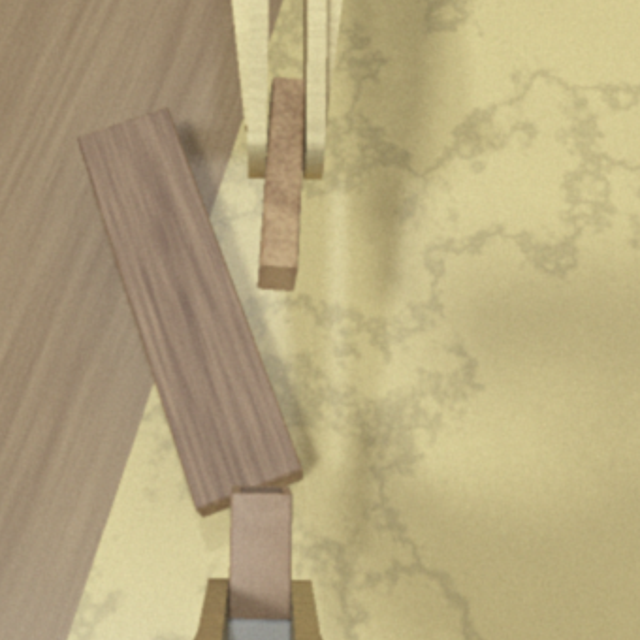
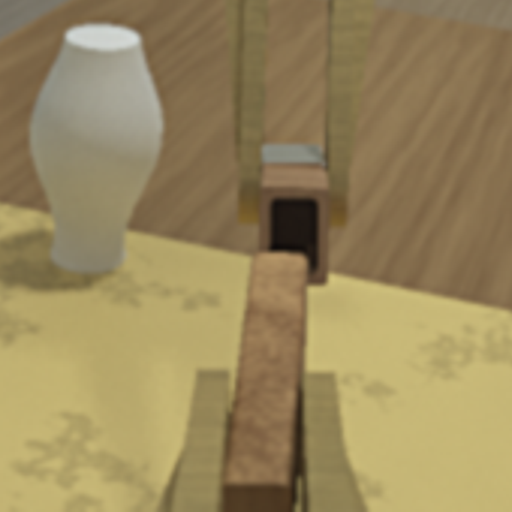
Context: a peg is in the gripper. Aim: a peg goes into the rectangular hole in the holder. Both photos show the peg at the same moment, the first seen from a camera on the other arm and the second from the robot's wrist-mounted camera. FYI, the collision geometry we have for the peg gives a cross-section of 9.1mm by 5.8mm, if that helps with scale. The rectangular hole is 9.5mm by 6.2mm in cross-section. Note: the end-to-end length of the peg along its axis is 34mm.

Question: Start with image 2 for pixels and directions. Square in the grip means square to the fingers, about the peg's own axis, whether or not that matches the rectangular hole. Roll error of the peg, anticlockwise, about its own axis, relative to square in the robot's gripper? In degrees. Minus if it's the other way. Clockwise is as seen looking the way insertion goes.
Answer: 2

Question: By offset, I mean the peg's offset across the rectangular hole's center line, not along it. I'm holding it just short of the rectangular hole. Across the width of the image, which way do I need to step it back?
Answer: To the right.

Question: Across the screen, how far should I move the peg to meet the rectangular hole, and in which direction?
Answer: 1.8 mm to the right

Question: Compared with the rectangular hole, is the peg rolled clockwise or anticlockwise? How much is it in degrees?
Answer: 1° anticlockwise

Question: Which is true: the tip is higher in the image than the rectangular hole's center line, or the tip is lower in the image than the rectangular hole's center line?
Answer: higher

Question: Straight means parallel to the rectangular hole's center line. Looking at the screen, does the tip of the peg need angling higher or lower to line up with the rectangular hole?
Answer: Lower

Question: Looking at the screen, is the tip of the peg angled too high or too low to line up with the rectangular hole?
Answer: Too high

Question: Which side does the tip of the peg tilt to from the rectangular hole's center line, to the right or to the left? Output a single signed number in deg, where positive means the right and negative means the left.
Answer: 3
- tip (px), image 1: [277, 278]
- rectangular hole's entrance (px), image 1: [261, 489]
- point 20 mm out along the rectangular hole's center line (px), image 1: [263, 352]
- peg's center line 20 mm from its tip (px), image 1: [283, 165]
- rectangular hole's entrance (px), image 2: [294, 236]
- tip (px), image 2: [279, 293]
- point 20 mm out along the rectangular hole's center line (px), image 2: [295, 279]
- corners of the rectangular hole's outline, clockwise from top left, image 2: [269, 196], [319, 197], [318, 275], [268, 274]
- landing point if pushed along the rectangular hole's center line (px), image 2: [279, 224]
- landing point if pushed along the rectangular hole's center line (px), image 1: [274, 491]
